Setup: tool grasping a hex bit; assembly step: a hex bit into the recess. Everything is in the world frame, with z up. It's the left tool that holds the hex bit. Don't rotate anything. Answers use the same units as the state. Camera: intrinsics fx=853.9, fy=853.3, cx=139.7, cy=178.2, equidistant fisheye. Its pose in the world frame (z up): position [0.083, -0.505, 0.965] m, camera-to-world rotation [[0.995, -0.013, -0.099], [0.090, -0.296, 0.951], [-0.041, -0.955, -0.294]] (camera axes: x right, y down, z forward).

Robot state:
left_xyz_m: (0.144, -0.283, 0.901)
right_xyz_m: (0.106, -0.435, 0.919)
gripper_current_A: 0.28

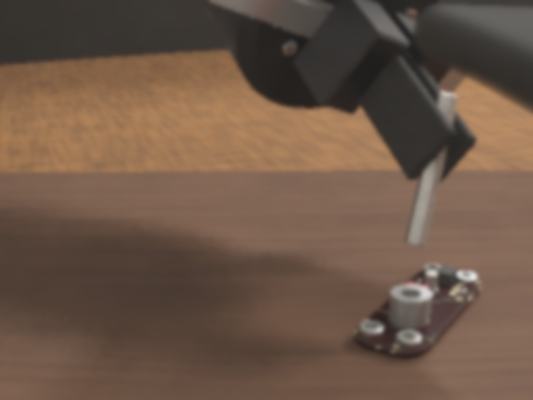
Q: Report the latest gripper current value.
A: 0.28 A
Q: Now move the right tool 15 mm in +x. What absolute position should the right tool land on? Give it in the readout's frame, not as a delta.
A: (0.121, -0.435, 0.919)
